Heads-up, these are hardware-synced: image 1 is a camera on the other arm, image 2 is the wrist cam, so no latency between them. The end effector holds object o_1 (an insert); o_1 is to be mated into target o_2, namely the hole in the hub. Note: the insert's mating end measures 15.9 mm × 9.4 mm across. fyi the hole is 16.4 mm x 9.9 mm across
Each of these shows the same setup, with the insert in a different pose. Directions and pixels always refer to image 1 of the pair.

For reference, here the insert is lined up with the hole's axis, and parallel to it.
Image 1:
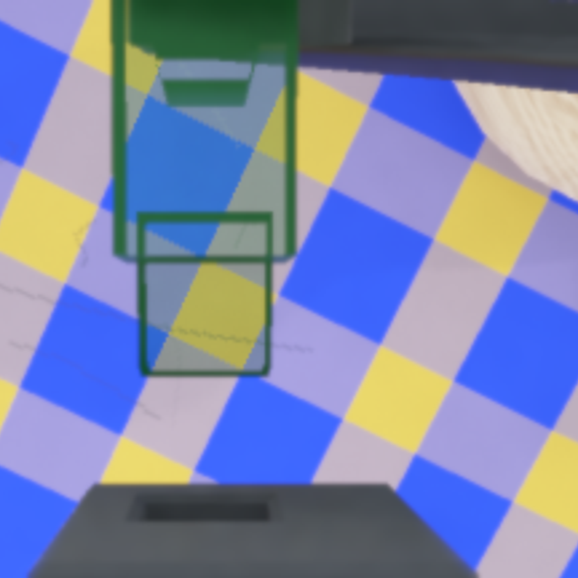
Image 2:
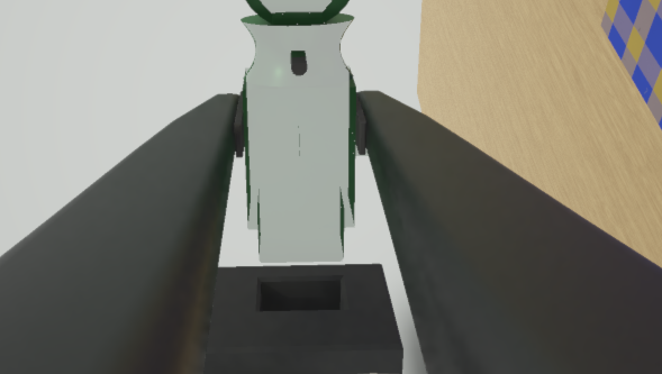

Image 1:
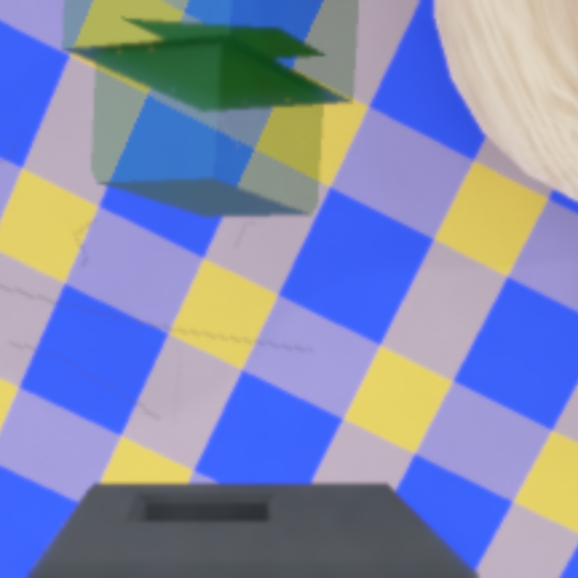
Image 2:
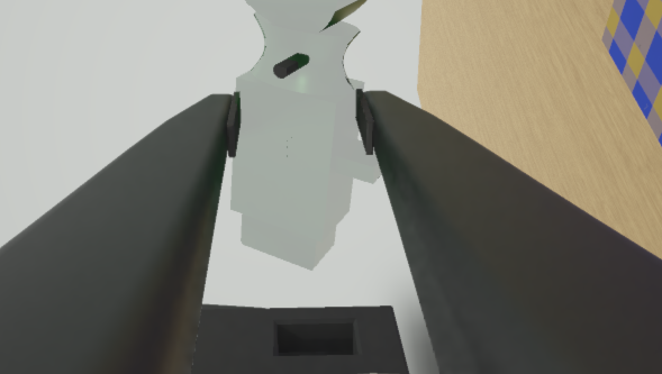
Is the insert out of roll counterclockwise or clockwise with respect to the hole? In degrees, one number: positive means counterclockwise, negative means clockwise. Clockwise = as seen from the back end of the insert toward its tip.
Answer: -28
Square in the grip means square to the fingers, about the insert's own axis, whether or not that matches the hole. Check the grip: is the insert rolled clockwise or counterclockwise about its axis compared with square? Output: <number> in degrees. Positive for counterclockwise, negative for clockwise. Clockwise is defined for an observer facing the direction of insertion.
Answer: -29
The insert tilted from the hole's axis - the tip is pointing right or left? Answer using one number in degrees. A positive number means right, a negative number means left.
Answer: -3
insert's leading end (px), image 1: (208, 199)

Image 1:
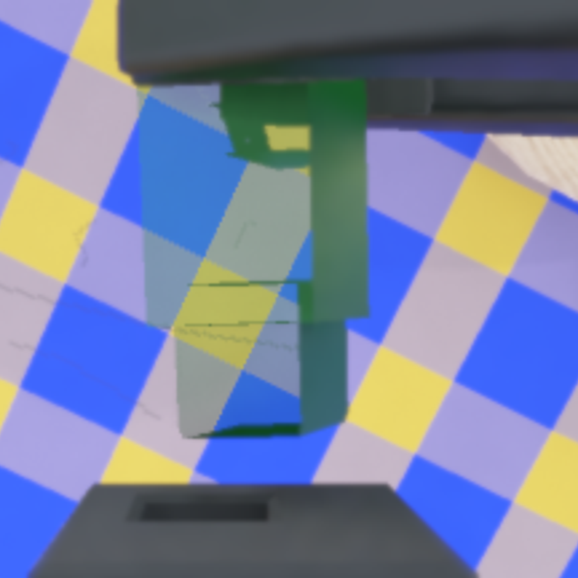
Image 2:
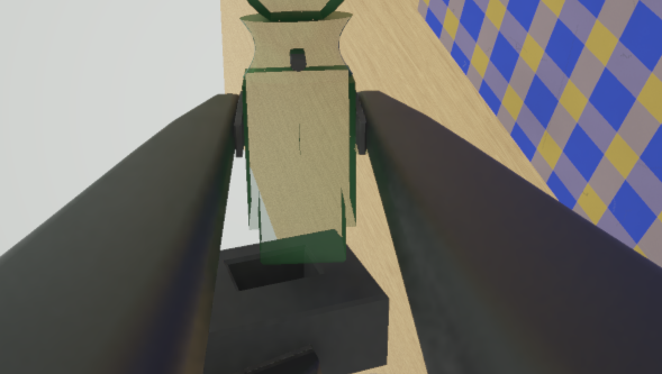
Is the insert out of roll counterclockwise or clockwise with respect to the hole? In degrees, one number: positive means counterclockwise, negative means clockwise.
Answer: -17
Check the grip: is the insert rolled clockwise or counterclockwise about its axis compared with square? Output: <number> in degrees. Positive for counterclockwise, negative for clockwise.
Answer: 0
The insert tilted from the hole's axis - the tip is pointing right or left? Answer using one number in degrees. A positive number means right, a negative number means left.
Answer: +2
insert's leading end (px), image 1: (267, 430)

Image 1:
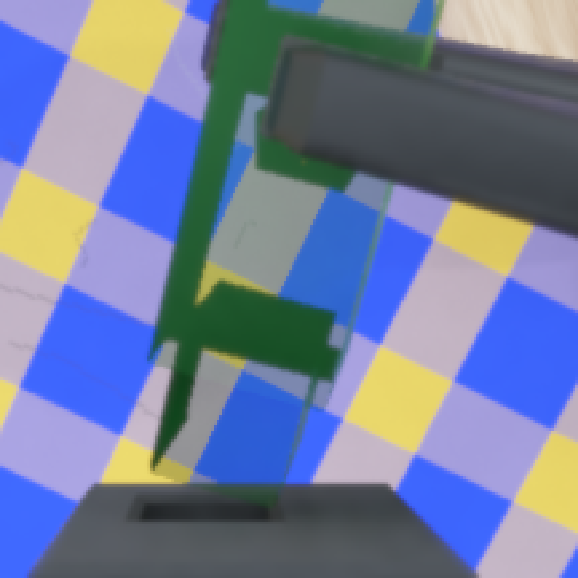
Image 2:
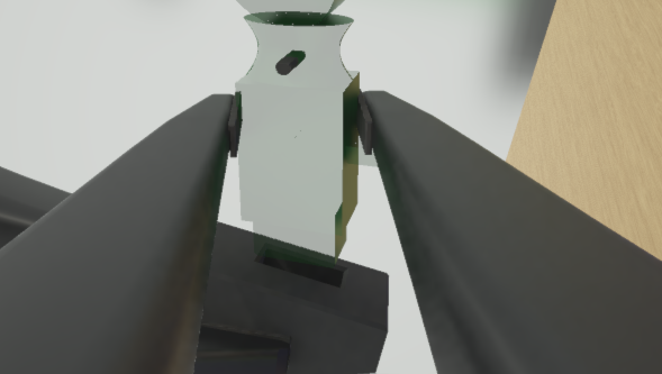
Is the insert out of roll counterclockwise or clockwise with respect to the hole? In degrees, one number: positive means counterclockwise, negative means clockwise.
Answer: -8
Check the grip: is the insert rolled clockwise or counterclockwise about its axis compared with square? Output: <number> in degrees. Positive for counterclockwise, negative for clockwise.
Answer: -19
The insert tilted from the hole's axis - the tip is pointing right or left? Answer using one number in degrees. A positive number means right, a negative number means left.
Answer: -14
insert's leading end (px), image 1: (227, 461)

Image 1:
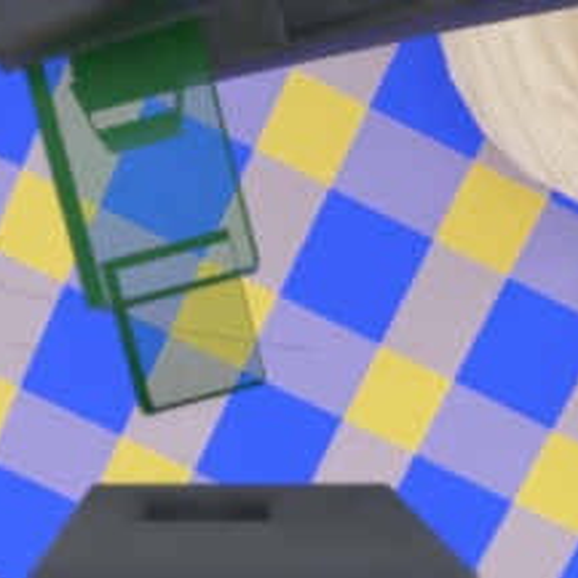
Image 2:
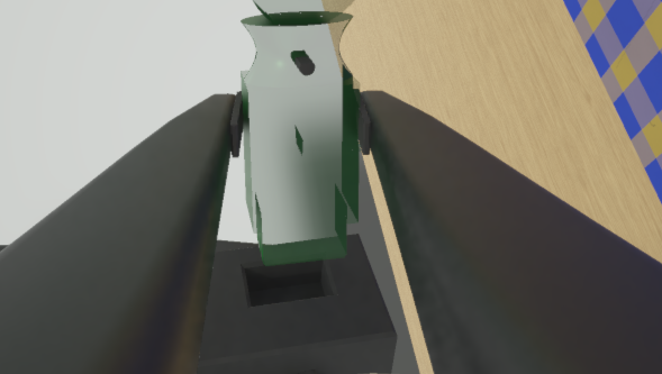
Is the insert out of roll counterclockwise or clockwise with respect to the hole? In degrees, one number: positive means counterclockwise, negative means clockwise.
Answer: -1
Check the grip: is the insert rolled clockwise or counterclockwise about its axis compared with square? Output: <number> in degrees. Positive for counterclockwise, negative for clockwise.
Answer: +9
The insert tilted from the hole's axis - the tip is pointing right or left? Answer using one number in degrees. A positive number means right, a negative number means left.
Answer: +15
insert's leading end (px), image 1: (206, 396)

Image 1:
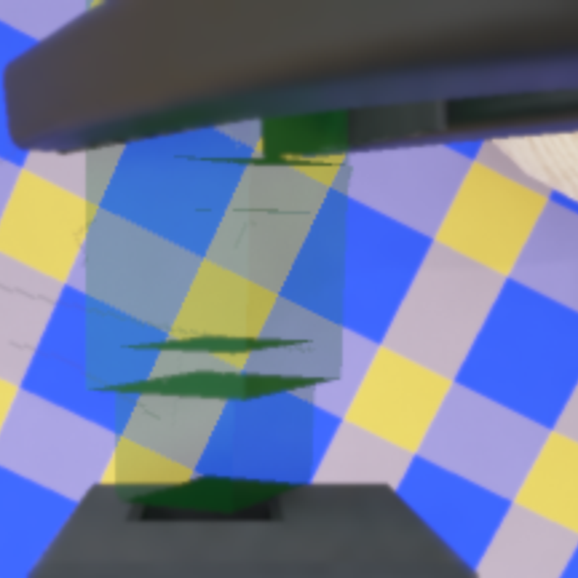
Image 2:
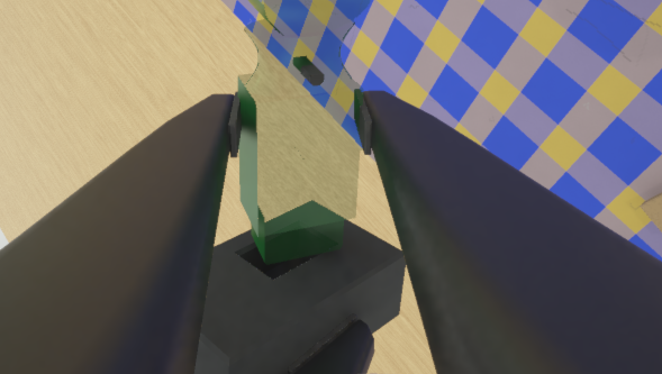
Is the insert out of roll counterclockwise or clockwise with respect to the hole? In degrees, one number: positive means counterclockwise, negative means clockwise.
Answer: -24
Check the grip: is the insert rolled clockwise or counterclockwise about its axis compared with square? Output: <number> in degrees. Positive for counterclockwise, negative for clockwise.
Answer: +18
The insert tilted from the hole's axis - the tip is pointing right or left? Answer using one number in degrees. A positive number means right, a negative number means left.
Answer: -1
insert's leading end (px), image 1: (217, 492)
